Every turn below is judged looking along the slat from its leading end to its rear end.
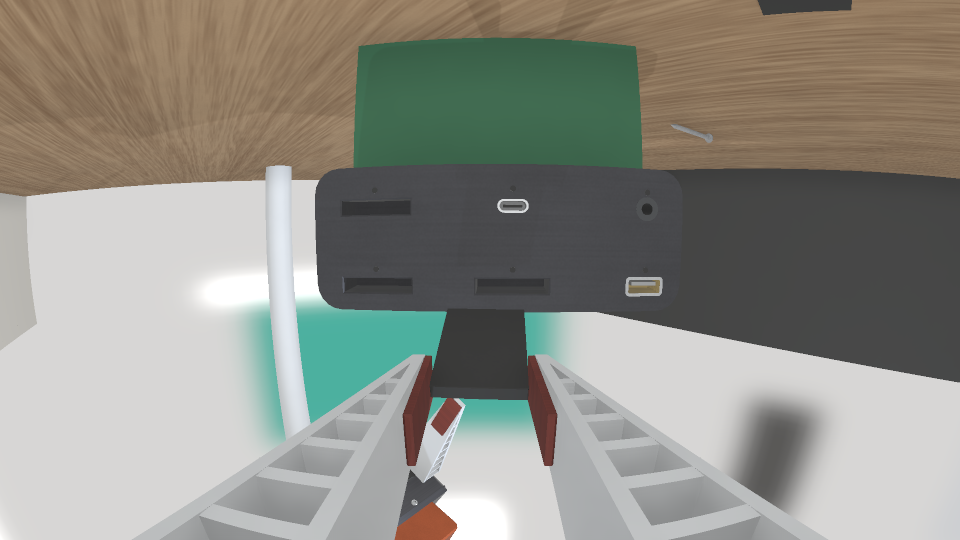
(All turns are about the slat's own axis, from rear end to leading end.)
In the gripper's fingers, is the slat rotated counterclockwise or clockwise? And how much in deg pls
0.9° clockwise
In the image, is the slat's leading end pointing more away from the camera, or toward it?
away
